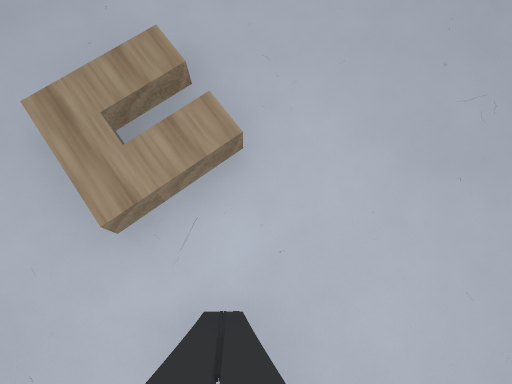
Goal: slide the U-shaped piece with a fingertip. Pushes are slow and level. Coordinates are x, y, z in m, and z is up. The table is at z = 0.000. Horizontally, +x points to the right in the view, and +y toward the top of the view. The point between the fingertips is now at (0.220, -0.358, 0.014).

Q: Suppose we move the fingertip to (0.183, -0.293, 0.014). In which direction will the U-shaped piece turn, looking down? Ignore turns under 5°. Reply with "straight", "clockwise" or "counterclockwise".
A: straight

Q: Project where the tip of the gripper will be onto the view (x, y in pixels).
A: (150, 168)

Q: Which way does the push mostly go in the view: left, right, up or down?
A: up

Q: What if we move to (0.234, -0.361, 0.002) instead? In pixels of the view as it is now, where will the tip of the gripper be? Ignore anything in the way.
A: (257, 319)

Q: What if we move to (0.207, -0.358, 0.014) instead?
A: (193, 314)
